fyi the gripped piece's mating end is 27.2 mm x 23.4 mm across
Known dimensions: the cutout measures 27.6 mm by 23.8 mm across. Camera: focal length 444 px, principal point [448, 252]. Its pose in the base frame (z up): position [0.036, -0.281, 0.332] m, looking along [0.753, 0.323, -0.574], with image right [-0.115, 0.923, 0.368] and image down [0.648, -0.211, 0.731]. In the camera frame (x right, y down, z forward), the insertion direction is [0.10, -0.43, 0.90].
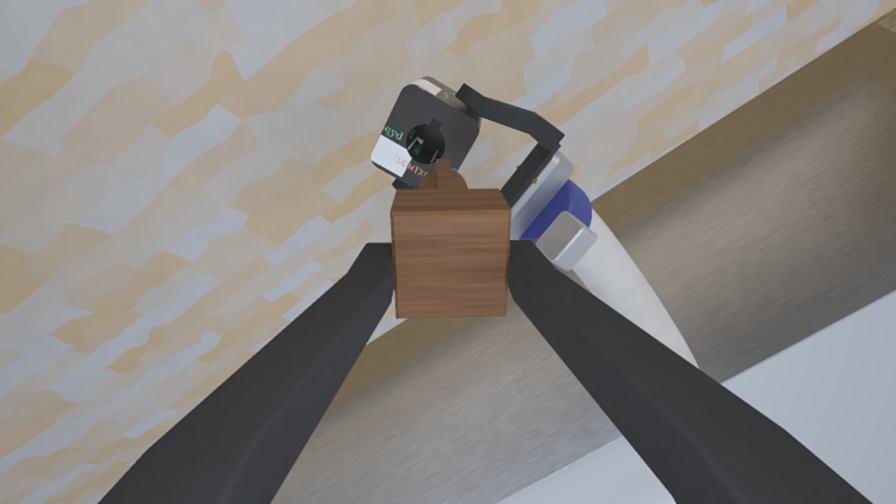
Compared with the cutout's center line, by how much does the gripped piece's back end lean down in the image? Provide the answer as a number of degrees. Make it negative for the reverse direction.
-4
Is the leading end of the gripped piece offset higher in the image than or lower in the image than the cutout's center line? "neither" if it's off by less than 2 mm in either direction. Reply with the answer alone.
Lower
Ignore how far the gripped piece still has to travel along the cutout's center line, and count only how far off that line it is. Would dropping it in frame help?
No
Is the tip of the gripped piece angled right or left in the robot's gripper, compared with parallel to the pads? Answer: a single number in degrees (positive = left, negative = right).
0
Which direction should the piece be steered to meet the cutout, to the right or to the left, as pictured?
It should be steered to the left.
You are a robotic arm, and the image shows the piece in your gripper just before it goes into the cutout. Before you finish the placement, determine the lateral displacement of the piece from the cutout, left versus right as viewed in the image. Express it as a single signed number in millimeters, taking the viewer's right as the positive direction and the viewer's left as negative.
+17.9 mm
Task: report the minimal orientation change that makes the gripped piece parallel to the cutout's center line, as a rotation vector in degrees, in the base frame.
[7, 3, 5]
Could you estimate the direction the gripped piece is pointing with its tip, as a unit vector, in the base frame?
[0.47, 0.34, -0.81]
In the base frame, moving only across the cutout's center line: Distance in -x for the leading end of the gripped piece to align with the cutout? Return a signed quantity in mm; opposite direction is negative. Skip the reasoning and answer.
4.4
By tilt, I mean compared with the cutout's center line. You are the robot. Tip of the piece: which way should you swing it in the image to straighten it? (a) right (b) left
a
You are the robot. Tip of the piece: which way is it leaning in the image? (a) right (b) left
b
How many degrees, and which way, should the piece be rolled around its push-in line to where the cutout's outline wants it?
29° clockwise.
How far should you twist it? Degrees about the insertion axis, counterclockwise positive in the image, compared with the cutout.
-29
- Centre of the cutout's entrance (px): [425, 144]
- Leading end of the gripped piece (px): [442, 192]
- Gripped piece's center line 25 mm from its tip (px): [444, 207]
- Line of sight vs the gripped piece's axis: 14°
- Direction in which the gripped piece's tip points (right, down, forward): [-0.04, -0.36, 0.93]
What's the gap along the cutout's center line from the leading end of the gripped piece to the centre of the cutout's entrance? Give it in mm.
Unclear when looking along the axis: roughly 45 to 73 mm. A side view would settle it.
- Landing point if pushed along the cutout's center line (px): [455, 158]
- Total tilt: 9°
